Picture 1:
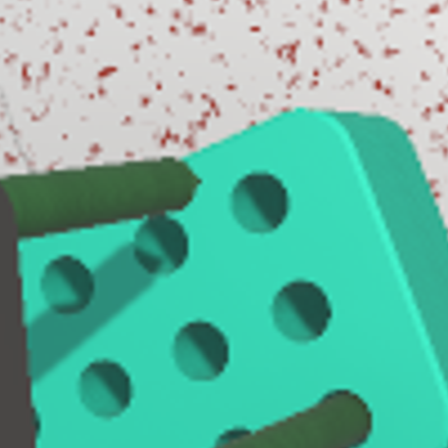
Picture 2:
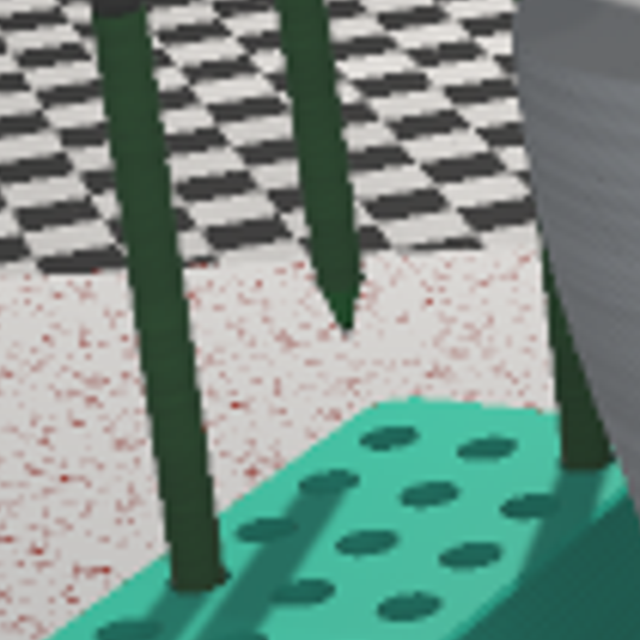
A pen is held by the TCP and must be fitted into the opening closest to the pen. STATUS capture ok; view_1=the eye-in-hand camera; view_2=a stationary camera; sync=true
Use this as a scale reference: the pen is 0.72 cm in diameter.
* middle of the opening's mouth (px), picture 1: (259, 203)
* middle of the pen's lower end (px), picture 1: (199, 180)
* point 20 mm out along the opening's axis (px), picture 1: (208, 206)
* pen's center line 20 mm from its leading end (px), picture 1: (133, 190)
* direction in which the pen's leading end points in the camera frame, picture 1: [0.52, -0.07, 0.85]
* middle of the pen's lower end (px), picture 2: (347, 337)
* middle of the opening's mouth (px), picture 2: (389, 437)
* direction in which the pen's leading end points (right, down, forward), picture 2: [0.04, 0.92, 0.39]
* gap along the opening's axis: 16.3 mm
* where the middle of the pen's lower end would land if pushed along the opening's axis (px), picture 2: (360, 438)
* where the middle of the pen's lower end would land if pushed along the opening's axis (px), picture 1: (241, 179)
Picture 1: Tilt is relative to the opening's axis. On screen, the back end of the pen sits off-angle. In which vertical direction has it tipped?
Down
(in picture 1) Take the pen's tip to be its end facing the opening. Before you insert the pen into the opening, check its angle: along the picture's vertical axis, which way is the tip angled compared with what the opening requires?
Up
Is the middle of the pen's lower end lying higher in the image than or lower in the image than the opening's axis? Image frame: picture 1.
higher
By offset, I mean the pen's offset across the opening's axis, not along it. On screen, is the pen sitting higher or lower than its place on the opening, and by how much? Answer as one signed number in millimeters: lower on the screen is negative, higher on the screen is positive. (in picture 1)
+3.5 mm
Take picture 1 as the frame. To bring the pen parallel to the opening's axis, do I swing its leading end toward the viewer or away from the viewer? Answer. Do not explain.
away
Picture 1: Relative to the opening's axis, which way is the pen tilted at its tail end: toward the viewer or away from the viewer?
away
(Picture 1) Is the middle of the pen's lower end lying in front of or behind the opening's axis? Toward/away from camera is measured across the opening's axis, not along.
behind
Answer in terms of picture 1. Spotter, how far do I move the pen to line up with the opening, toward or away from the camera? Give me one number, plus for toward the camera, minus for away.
+2.6 mm
